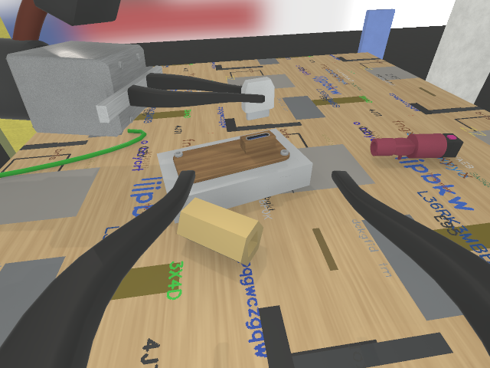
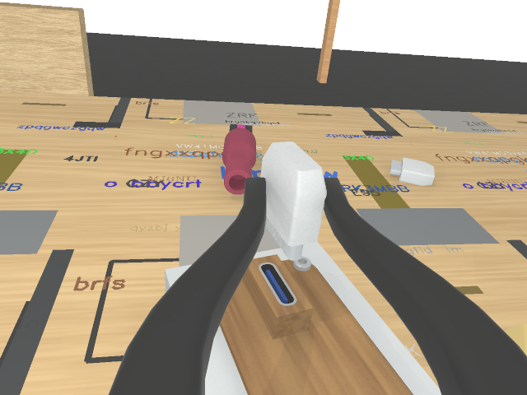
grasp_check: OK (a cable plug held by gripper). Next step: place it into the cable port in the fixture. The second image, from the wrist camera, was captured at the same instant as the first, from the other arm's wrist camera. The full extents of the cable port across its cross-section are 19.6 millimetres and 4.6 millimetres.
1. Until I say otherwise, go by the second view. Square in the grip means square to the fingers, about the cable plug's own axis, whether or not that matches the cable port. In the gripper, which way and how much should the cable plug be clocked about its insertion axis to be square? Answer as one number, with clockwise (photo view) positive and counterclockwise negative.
22°
